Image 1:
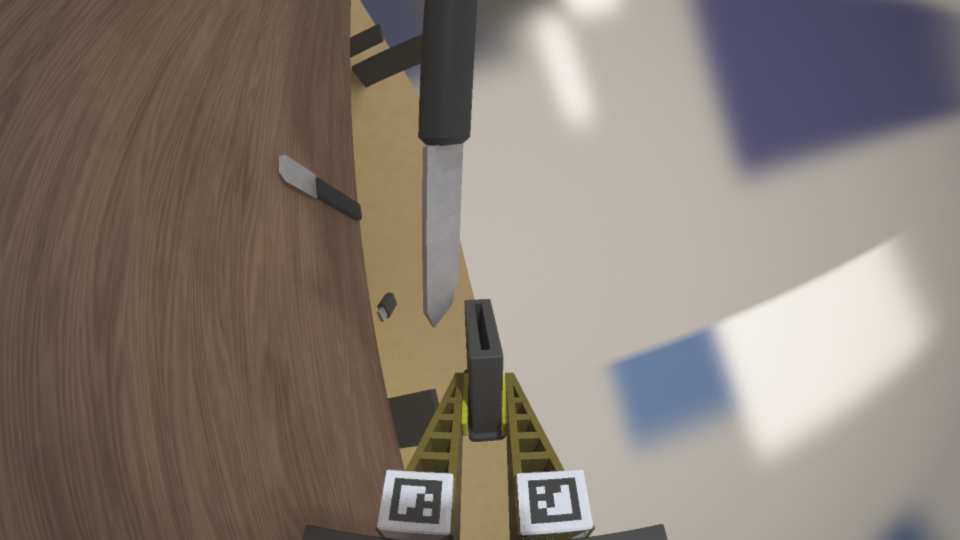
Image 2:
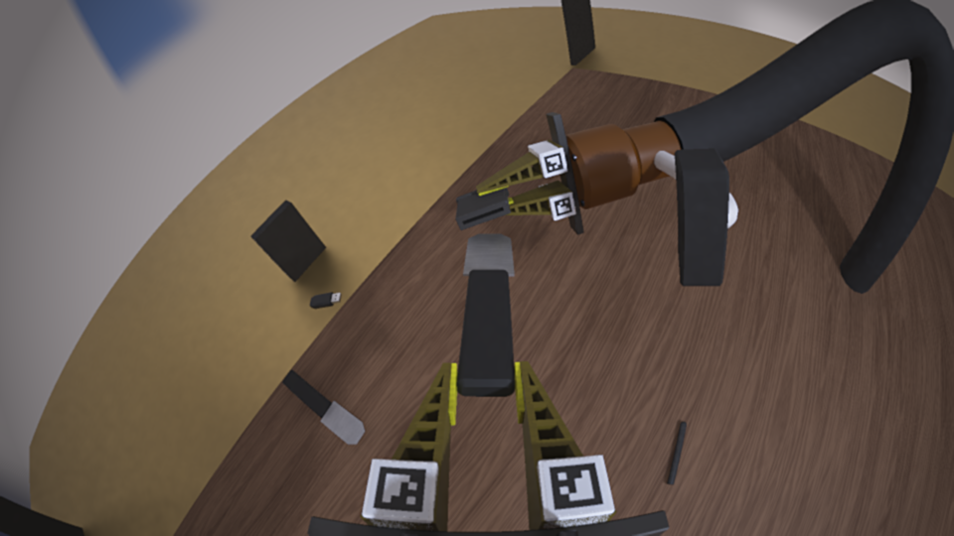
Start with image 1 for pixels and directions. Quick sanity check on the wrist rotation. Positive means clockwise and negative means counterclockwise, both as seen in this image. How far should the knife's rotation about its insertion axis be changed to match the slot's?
-21°
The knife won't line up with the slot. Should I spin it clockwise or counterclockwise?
Spin it 21° counterclockwise.
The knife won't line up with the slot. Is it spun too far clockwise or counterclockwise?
It's spun 21° too far clockwise.
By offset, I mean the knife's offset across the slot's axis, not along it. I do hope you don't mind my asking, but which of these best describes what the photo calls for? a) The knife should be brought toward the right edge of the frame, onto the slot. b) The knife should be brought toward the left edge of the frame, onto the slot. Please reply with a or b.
a
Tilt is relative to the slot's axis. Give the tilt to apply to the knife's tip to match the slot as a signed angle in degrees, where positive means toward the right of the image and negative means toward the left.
+4°
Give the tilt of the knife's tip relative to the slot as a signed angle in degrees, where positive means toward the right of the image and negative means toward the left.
-4°
